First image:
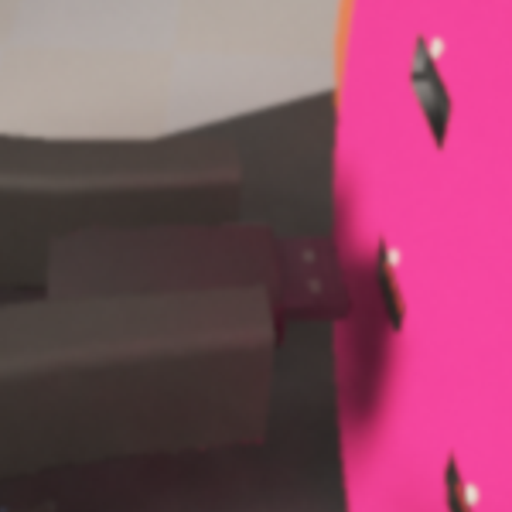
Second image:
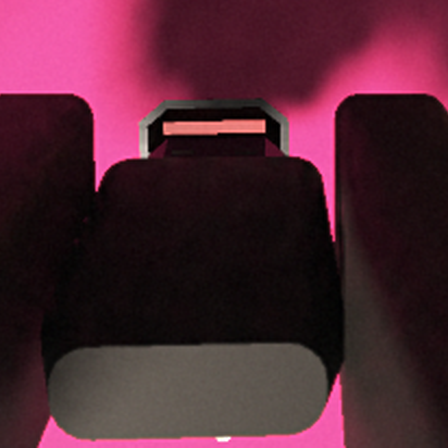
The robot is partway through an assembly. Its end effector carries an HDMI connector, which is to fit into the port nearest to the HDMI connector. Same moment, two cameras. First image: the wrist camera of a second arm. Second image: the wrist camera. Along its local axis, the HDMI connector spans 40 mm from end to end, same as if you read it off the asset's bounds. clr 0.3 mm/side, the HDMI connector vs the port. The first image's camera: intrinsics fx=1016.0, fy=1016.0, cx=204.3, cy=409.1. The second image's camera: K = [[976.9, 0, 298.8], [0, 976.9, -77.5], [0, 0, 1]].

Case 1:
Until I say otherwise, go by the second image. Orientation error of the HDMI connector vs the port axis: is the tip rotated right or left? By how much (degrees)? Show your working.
Tip at (216, 158)
30 mm back along its center line: (198, 309)
If it were straight, that would be at (188, 309)
The difference has a component of 9.9 px right
At about 13.9 px/mm, that's 9.9 / 13.9 = 0.7 mm
Its tail end leans asin(0.7 / 30) = 1° that way, so its tip points left
Answer: 1° left
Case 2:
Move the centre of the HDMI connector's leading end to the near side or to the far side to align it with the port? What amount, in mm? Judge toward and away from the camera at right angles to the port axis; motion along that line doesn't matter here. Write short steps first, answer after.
The second image: tip at (216, 158), port at (213, 129)
The first image: tip at (340, 282), port at (389, 287)
Let g be the gap along the axis, d the offset away from the second image's camera, and s the offset to the right in the second image
s ≈ 0.9 mm
In the second image it looks 2.7 mm out along the axis: 0.33 g + 0.94 d - 0.01 s = 2.7
In the first image it looks 6.6 mm out along the axis: 0.97 g - 0.21 d + 0.15 s = 6.6
Solving: g = 6.8 mm, d = 0.5 mm
Answer: 0.5 mm to the near side
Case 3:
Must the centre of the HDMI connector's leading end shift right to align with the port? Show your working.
Tip at (216, 158), port at (213, 129)
Gap along the axis ≈ 6.8 mm
Pushed straight in, it lands at (221, 135)
Its miss has a component of 8.3 px right
Scale that way ≈ 9.16 px/mm
Offset = 8.3 / 9.16 = 0.9 mm
Answer: no
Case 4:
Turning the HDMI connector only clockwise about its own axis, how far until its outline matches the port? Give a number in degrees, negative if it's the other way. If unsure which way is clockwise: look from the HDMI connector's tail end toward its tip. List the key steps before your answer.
Across its tip, its midline runs from (148, 159) to (285, 157)
Matched to the port, that would run from (148, 160) to (285, 155)
So it's rolled about 1° clockwise
Answer: -1
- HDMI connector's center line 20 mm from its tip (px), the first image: (196, 285)
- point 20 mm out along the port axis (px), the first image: (246, 293)
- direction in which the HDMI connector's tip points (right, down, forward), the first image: [1.00, -0.03, 0.06]
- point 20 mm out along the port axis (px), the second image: (197, 204)
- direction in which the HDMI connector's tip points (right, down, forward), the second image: [-0.04, -0.13, 0.99]
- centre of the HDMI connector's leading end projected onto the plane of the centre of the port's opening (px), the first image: (389, 279)
